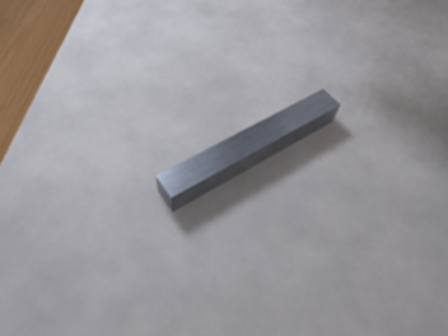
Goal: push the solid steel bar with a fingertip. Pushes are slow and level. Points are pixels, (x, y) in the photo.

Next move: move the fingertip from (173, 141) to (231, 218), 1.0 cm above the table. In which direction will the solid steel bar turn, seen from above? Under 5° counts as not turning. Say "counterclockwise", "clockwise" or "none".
counterclockwise
